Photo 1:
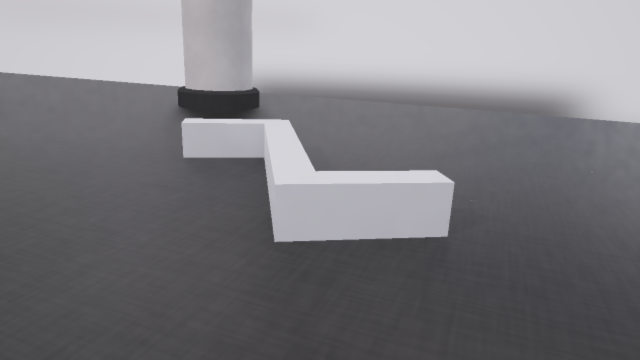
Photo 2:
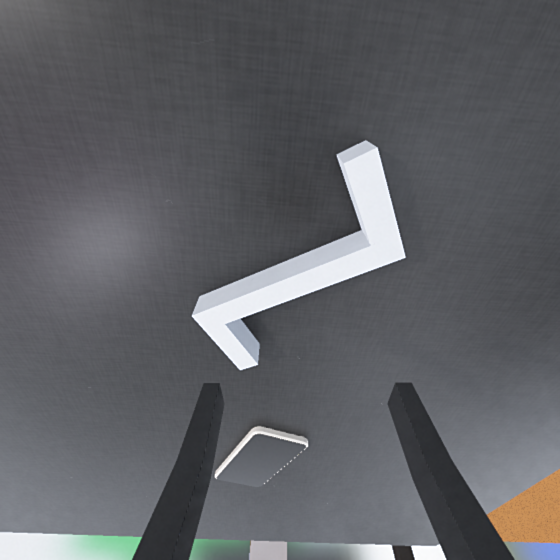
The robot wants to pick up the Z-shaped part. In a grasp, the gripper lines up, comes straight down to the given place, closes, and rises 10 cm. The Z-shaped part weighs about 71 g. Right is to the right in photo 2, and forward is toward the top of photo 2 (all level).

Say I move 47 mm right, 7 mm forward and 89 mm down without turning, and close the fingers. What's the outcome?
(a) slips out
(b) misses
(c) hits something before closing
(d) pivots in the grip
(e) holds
c
